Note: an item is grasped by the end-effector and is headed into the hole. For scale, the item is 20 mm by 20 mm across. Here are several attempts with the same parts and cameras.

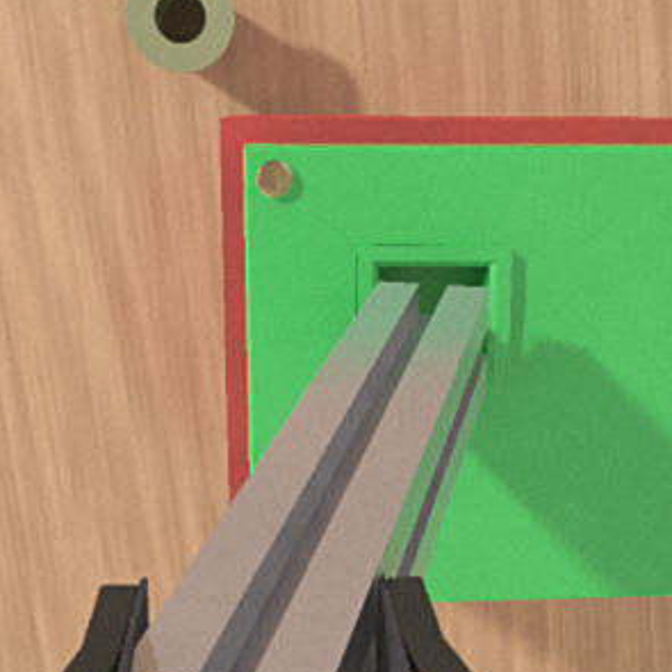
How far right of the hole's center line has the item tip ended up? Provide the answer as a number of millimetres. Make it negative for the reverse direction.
-1.5
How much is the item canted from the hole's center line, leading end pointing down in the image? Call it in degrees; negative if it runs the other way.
-10
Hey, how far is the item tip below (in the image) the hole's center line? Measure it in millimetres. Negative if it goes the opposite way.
+1.0
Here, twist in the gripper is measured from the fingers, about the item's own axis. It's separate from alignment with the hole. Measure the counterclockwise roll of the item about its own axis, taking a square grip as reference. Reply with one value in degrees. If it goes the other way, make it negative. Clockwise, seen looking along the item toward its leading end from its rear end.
+1

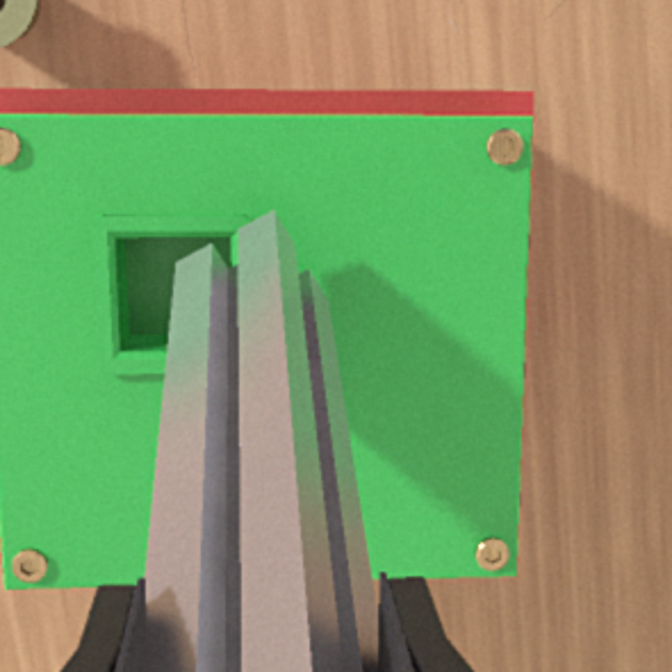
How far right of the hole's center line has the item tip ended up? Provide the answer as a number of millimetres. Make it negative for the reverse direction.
+14.5
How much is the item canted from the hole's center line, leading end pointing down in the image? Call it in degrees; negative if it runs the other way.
-16
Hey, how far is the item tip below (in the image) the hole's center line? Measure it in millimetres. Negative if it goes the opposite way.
-3.2
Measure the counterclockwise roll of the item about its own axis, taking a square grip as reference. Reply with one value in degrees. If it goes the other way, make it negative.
+29

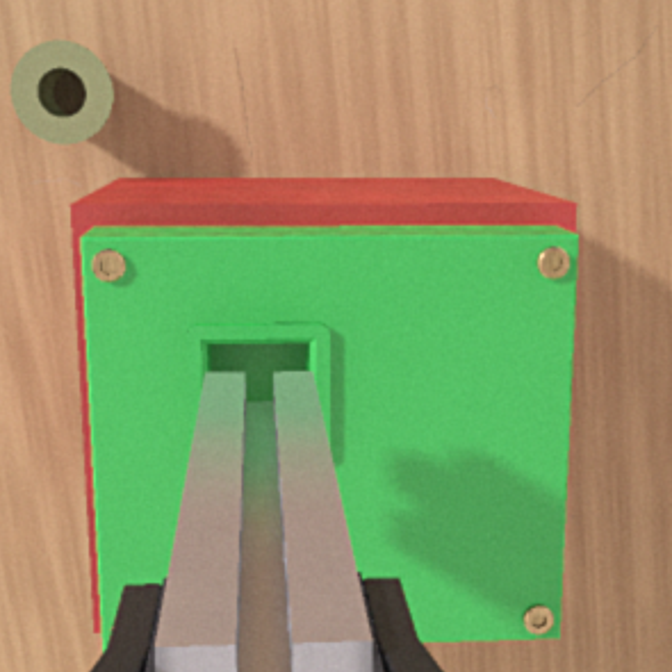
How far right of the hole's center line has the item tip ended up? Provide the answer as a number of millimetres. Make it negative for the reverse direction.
0.0
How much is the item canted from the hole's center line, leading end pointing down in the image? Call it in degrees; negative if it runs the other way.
0
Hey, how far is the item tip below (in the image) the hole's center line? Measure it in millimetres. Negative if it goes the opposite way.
0.0
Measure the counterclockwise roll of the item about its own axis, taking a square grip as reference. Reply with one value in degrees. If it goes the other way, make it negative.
0

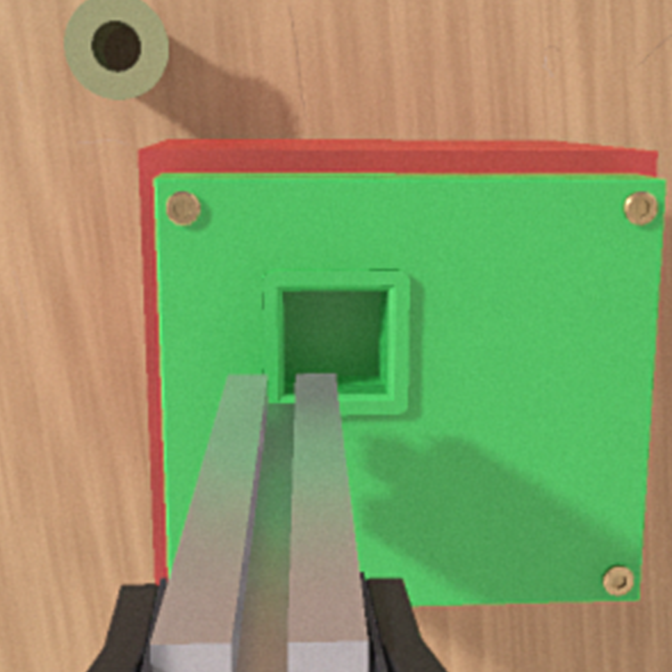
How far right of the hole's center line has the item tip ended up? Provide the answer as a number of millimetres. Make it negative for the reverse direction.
-11.4
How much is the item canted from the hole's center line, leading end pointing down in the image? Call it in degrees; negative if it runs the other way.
0
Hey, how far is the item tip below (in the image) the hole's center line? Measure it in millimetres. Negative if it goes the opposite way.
+12.2
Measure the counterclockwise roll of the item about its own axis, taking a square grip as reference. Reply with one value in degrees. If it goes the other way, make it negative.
0

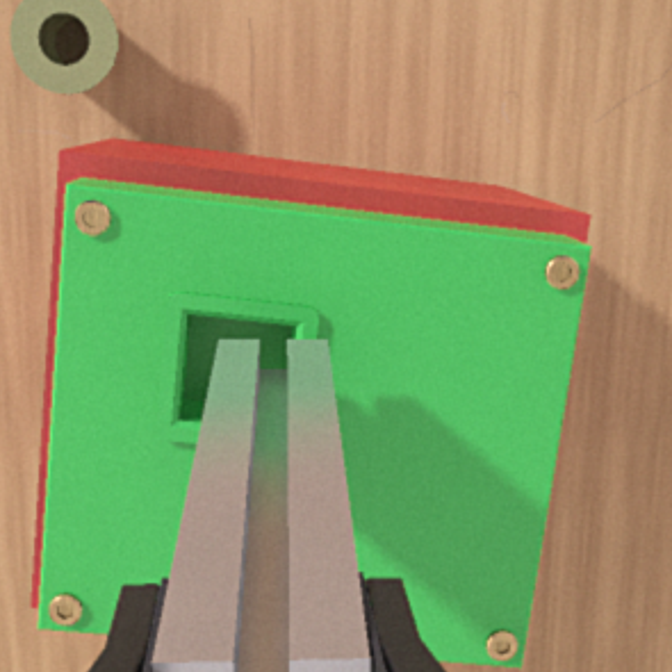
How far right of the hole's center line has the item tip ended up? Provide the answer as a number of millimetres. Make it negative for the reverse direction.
+7.0
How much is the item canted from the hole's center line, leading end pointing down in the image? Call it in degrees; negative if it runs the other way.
-4
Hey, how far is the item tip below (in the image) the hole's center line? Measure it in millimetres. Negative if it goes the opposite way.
+1.1
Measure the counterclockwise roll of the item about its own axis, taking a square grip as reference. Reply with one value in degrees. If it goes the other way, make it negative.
0

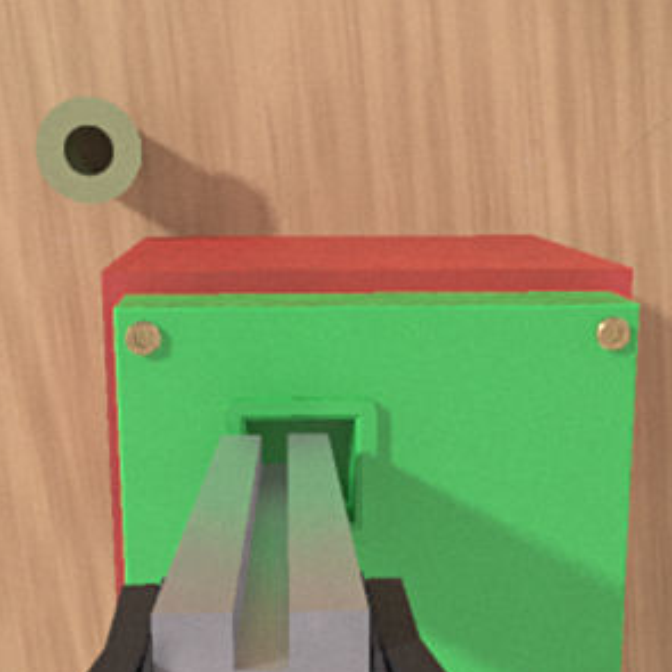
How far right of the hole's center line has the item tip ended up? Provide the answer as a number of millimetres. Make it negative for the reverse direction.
-5.2
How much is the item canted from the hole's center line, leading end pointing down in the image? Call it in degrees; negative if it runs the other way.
+5
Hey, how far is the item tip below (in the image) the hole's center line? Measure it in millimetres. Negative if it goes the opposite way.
+0.7
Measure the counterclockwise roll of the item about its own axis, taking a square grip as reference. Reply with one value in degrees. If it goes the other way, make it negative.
0

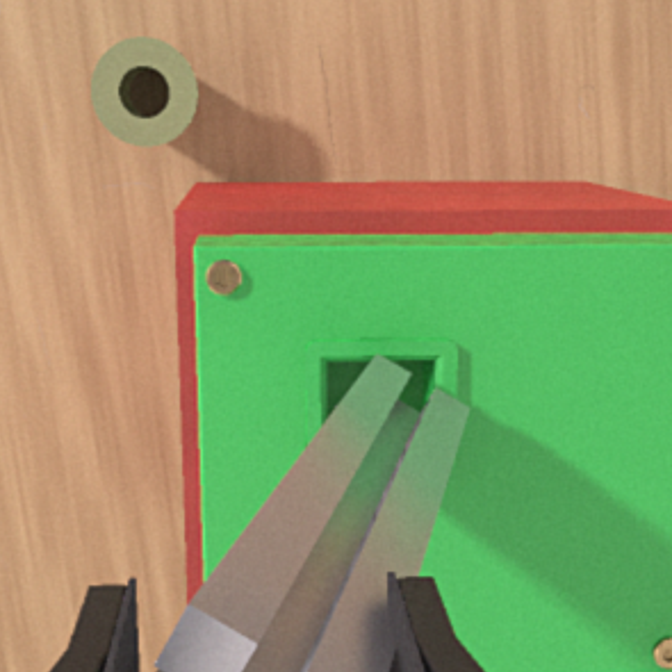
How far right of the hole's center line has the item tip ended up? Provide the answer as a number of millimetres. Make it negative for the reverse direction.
+2.2
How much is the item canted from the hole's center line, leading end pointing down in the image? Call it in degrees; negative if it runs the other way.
0
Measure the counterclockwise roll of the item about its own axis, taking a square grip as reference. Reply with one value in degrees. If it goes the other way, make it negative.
-29
